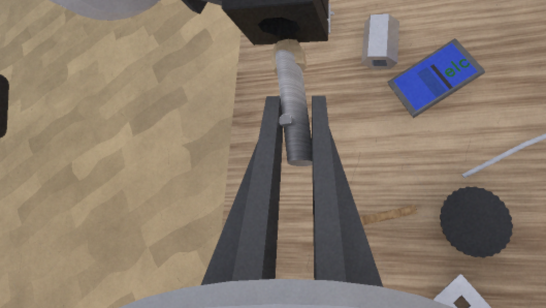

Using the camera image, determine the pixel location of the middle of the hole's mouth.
(279, 26)
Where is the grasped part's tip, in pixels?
(286, 44)
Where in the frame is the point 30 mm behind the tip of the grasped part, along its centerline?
(298, 133)
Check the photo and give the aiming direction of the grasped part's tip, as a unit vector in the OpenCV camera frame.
[-0.13, -0.94, 0.32]
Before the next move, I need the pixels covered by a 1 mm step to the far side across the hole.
1.4
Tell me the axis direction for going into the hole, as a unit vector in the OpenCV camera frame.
[0.03, -0.95, 0.30]
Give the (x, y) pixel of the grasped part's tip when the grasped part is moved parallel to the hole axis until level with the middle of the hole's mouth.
(287, 42)
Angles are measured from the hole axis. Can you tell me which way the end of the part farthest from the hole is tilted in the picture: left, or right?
Right
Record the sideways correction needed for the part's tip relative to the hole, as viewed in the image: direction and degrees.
Right, 9°
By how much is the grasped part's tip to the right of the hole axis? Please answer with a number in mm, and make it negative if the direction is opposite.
+2.8
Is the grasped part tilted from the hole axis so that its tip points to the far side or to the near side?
Far side
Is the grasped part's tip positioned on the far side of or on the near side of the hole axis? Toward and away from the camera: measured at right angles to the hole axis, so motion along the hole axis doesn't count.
Far side
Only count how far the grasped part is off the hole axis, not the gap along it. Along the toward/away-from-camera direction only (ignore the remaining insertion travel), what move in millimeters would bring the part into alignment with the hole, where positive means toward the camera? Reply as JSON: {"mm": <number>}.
{"mm": 11.3}
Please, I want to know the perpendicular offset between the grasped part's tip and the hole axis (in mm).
11.7 mm
